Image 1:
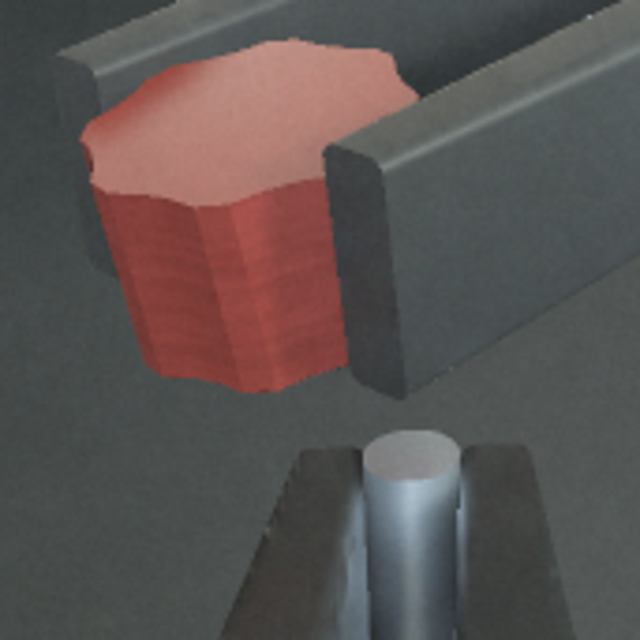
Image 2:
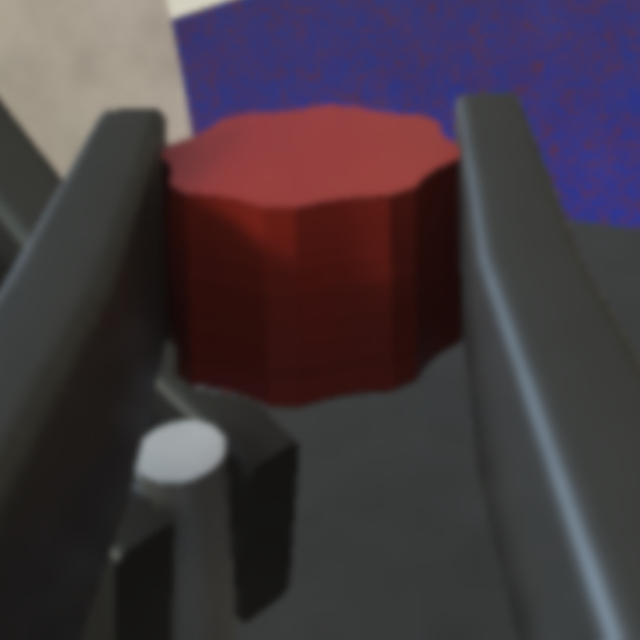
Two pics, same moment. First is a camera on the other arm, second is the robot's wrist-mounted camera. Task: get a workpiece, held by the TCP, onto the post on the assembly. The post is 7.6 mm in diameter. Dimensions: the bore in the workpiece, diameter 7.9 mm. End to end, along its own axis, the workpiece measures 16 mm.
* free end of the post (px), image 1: (411, 454)
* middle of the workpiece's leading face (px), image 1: (292, 295)
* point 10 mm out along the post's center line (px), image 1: (407, 340)
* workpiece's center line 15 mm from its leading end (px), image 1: (253, 131)
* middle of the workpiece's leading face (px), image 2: (316, 336)
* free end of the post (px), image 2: (180, 451)
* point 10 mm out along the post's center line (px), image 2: (173, 353)
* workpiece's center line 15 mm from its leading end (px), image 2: (312, 166)
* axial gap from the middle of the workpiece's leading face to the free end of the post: 10.4 mm
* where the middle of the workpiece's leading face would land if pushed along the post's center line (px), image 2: (320, 436)
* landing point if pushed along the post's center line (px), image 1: (299, 409)
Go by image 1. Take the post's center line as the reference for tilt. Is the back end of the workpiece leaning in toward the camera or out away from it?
toward
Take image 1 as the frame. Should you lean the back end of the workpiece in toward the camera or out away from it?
away
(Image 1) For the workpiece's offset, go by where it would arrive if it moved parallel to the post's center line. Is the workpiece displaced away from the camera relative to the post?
Yes
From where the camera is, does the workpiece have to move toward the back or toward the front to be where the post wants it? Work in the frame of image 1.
front
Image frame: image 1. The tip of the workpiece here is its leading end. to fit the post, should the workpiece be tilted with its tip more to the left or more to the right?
left
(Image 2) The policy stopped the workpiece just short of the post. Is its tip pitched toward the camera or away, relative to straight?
Its tip is pitched toward the camera.
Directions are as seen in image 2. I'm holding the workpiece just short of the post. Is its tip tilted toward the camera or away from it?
Toward the camera.
